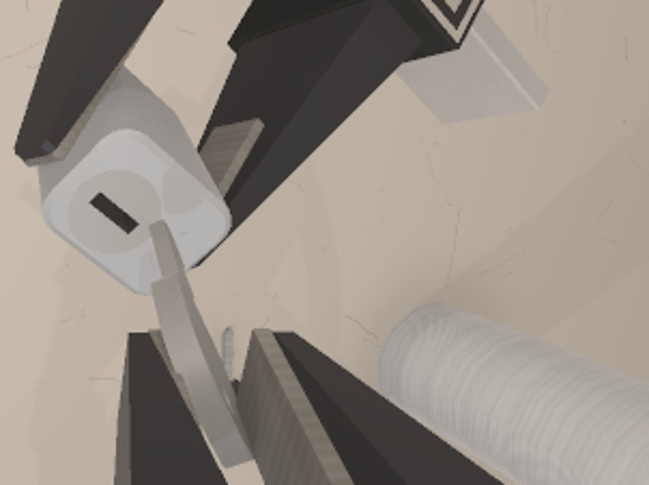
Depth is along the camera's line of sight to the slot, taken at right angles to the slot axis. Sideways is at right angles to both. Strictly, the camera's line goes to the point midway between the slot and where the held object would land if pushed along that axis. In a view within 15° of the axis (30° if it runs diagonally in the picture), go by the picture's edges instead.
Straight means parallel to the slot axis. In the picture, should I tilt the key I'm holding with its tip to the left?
Yes
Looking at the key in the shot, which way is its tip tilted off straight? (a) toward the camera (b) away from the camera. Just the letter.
b
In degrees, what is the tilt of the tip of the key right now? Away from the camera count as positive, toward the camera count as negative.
+2°
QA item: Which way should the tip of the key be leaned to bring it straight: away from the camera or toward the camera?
The tip should be leaned 2° toward the camera.
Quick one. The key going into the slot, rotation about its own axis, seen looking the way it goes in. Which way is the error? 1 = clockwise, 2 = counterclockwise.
1
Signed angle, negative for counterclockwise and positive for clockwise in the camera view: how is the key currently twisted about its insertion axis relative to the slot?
21°
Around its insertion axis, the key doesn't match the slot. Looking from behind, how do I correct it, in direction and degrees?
Counter-clockwise by 21°
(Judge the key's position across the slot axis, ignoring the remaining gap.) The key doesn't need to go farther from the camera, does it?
No, it doesn't.
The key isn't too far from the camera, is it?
Yes, it is.
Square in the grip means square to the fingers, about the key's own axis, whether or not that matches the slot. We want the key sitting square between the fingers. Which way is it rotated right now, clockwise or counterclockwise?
Right now it's rotated counterclockwise, by 29°.
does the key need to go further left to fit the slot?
yes
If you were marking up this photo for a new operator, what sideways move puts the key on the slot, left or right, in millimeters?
Left, 6.0 mm
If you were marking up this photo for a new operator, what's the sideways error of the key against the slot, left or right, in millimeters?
Right, 6.0 mm
